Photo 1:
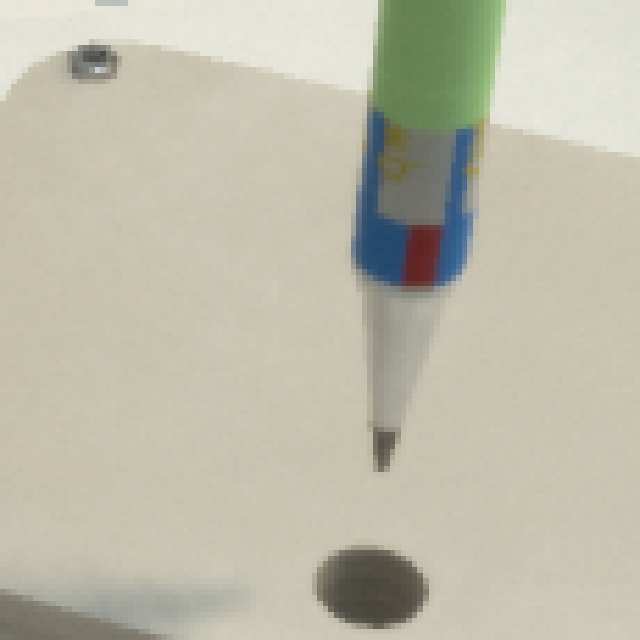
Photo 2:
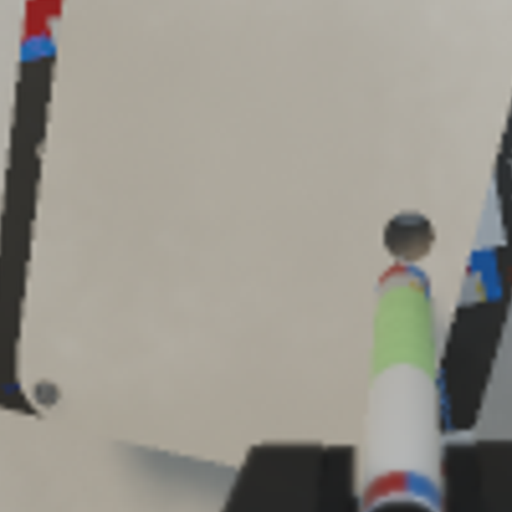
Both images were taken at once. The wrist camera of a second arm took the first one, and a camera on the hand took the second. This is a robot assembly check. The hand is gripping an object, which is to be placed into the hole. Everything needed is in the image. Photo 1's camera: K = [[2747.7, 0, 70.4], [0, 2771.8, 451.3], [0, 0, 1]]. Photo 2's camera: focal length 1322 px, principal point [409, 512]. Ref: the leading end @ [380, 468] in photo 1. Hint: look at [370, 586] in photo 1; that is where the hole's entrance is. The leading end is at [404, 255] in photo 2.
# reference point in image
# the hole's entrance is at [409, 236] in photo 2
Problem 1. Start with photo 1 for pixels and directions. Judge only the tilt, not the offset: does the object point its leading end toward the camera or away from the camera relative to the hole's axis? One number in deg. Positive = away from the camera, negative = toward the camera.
0
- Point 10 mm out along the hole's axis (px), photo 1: [385, 479]
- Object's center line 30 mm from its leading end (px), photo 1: [430, 95]
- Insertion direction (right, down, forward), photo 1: [-0.03, 0.74, 0.67]
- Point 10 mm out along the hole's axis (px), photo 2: [408, 252]
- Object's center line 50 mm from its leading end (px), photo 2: [403, 366]
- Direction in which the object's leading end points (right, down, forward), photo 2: [0.00, -0.43, 0.90]
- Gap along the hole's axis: 10.3 mm
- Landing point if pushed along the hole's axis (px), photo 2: [404, 239]
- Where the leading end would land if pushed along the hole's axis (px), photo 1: [365, 579]
